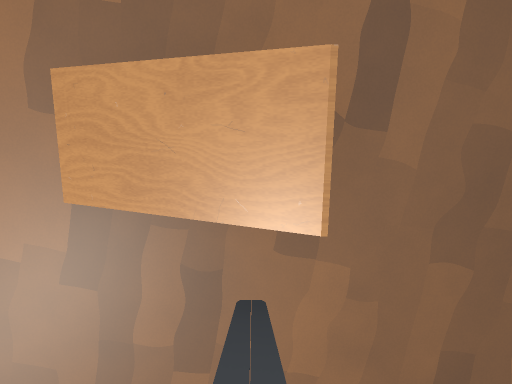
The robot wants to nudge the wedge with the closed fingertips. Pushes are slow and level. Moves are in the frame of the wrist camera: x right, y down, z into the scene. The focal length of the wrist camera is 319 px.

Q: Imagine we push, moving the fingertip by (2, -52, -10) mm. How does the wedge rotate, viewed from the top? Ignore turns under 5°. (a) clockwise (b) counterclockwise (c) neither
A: b
